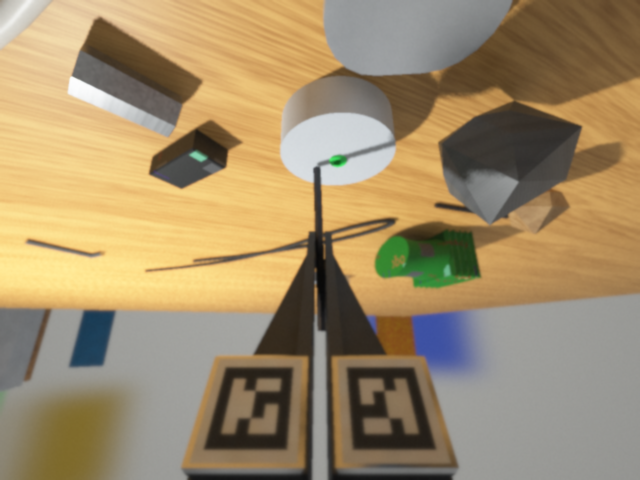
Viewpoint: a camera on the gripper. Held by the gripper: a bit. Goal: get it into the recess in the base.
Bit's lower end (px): [317, 168]

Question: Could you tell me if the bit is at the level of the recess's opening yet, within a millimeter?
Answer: Yes
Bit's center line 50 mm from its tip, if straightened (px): [318, 293]
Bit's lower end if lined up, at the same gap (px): [338, 163]
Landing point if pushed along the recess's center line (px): [317, 167]

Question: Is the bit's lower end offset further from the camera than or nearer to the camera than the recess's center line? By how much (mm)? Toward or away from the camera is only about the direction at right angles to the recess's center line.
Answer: Further, 2.9 mm

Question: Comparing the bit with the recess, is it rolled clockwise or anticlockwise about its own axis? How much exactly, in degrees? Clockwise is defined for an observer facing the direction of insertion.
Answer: Unclear from this view: somewhere between 30° clockwise and 17° anticlockwise. I'd look again from closer, or from another side.

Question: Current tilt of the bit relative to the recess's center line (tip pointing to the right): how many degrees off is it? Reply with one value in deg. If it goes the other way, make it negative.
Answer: -1

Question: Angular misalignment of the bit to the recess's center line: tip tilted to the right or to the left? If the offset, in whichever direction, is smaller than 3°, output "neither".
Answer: neither

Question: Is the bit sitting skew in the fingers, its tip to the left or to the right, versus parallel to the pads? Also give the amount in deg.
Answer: Left, 2°
